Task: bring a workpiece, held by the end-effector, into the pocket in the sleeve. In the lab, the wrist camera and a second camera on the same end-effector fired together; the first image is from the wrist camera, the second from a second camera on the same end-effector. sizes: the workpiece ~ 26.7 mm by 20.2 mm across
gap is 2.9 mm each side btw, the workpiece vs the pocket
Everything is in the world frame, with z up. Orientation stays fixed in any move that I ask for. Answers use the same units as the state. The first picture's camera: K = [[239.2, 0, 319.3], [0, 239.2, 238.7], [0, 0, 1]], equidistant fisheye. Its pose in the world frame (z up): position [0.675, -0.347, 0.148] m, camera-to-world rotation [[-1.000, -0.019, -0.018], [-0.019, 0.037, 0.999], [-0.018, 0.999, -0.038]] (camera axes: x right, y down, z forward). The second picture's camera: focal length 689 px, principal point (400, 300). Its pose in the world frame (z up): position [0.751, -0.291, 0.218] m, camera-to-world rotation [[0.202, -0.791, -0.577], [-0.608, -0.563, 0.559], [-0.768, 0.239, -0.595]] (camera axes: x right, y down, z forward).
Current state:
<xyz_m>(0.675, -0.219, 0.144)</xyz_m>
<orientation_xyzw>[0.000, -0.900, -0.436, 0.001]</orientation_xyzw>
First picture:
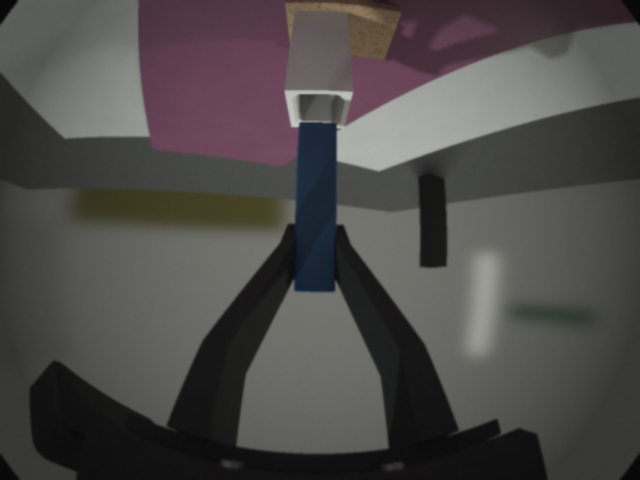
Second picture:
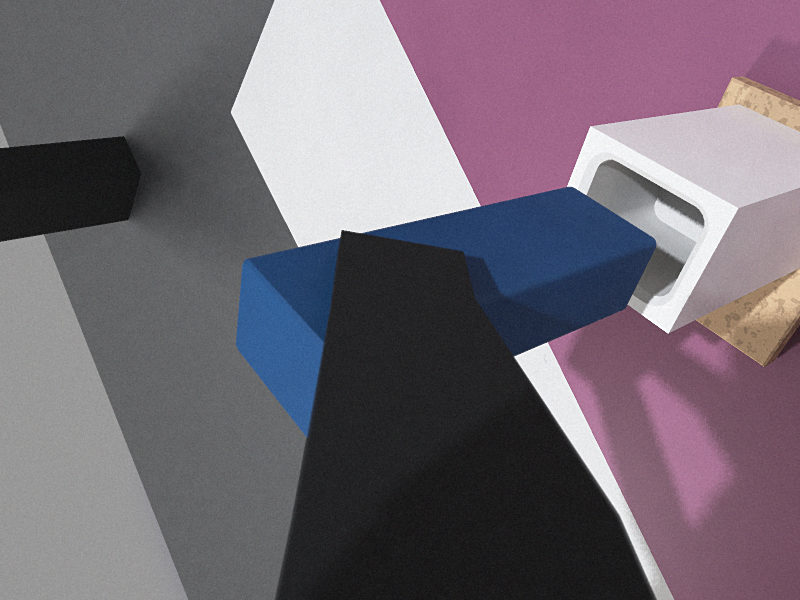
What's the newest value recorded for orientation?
[0.000, -0.900, -0.436, 0.001]
